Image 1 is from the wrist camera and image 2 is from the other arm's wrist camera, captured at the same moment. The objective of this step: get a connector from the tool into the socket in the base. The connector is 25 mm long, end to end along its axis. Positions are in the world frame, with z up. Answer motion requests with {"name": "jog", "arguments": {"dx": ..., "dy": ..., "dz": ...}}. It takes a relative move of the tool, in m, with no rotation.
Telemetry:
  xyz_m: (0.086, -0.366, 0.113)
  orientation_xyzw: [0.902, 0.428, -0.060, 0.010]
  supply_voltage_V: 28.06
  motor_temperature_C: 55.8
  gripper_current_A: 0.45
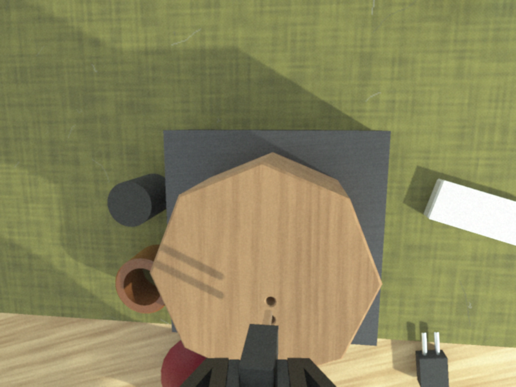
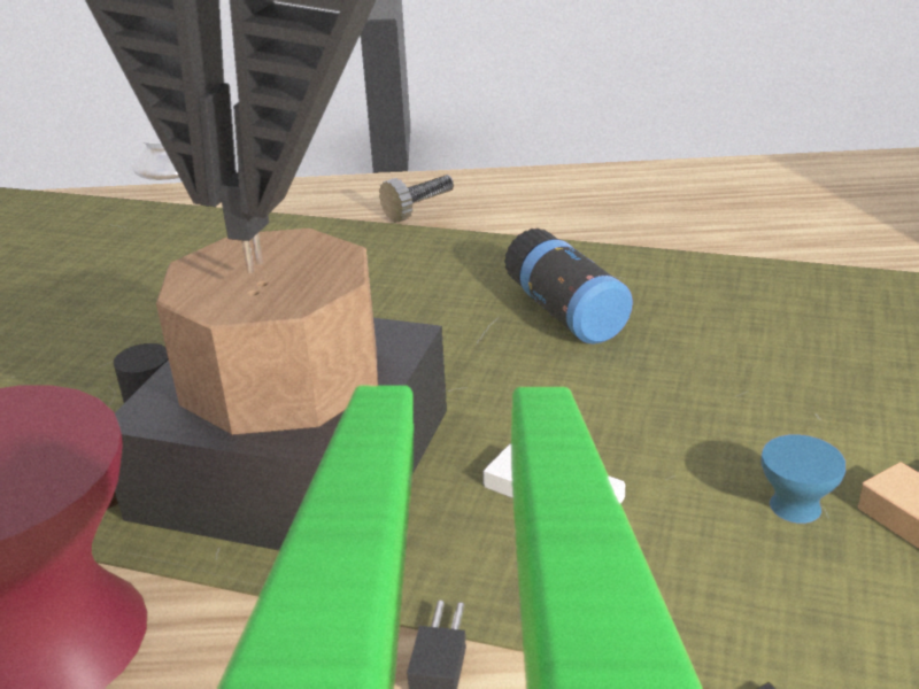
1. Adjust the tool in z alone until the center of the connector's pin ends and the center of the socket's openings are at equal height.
{"name": "jog", "arguments": {"dx": 0.000, "dy": 0.000, "dz": -0.006}}
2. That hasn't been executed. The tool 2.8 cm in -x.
{"name": "jog", "arguments": {"dx": -0.028, "dy": 0.000, "dz": 0.000}}
